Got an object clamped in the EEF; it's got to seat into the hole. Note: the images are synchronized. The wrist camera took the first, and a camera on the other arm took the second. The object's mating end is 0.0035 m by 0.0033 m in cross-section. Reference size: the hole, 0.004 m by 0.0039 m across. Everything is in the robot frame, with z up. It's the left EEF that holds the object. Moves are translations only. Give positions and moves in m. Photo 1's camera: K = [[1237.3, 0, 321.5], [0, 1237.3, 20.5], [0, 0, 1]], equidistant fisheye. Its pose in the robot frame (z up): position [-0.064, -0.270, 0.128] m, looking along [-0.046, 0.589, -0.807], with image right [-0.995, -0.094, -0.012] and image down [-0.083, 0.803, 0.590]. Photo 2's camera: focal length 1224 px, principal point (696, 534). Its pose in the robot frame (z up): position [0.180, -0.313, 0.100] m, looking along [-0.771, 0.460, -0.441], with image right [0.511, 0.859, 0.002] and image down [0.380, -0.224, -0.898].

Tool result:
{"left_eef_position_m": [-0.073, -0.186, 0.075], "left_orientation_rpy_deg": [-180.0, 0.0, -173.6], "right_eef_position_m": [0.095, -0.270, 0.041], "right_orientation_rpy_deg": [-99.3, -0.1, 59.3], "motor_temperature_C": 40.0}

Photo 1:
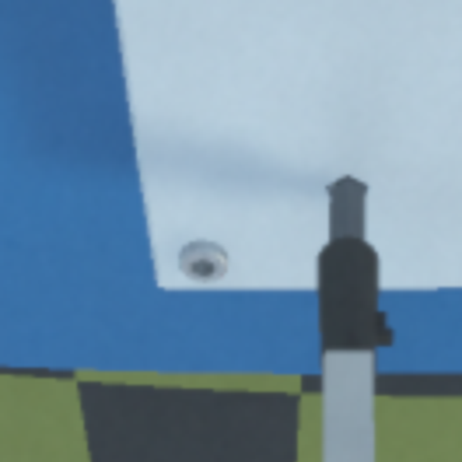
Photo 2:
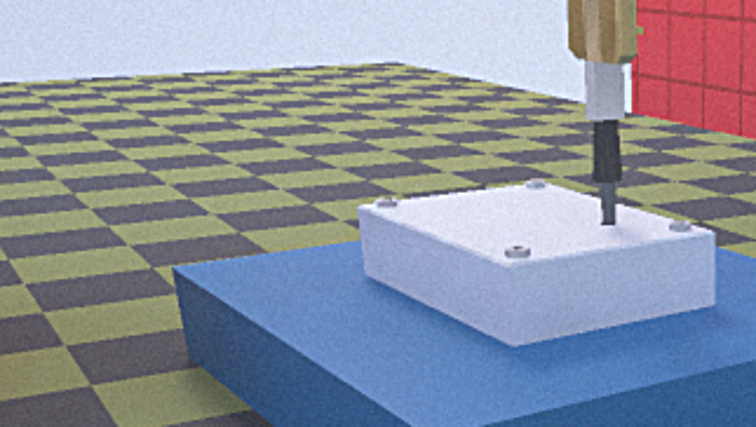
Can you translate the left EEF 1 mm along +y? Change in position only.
[0.000, 0.001, 0.000]
